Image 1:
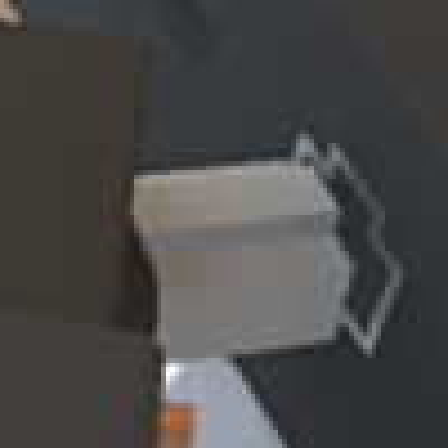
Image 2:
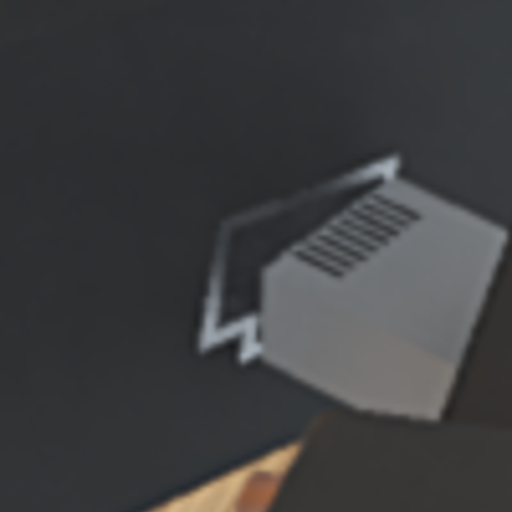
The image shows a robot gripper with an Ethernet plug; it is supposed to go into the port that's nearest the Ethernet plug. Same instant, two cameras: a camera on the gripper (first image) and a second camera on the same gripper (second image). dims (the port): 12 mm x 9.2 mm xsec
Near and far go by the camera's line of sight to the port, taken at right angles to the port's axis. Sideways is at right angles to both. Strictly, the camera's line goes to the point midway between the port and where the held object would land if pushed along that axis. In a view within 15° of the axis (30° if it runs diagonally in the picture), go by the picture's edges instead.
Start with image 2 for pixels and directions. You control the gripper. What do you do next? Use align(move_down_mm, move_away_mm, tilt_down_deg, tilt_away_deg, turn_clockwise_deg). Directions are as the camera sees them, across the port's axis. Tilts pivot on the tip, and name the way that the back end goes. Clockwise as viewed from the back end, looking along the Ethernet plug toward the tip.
align(0.1, -0.1, 6, -7, 8)
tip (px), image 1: [312, 247]
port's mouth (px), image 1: [335, 242]
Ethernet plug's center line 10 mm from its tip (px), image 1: [181, 265]
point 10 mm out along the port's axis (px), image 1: [215, 276]
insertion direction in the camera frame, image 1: [0.83, -0.13, 0.54]
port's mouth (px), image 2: [301, 249]
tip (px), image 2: [325, 263]
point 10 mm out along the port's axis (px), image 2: [418, 326]
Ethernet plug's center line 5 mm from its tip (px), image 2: [392, 297]
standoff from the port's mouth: 1.9 mm
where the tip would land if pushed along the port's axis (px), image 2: [302, 249]
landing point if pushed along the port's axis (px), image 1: [335, 241]
